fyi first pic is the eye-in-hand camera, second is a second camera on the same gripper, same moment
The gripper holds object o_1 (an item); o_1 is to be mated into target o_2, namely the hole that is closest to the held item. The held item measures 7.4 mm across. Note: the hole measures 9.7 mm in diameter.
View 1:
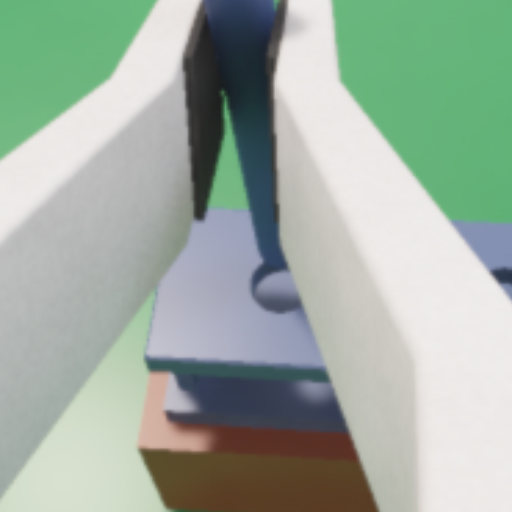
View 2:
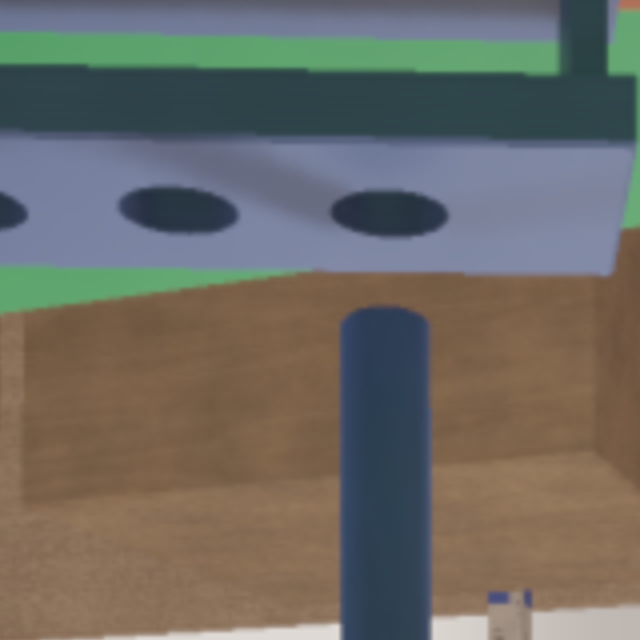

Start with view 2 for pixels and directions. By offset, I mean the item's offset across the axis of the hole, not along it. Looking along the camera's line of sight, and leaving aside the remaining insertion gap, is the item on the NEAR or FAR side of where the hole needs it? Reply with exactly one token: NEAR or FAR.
FAR
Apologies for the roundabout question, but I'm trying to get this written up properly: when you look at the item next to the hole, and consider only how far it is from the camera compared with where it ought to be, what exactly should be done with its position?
Move it closer to the camera
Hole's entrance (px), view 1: (281, 284)
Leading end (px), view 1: (282, 246)
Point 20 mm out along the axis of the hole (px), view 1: (272, 220)
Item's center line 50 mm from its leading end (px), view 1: (249, 58)
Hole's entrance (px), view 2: (389, 214)
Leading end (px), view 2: (385, 321)
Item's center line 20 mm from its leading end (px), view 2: (385, 560)
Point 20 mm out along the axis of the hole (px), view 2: (388, 458)
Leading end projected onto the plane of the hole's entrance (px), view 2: (386, 225)
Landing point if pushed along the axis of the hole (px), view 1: (286, 270)
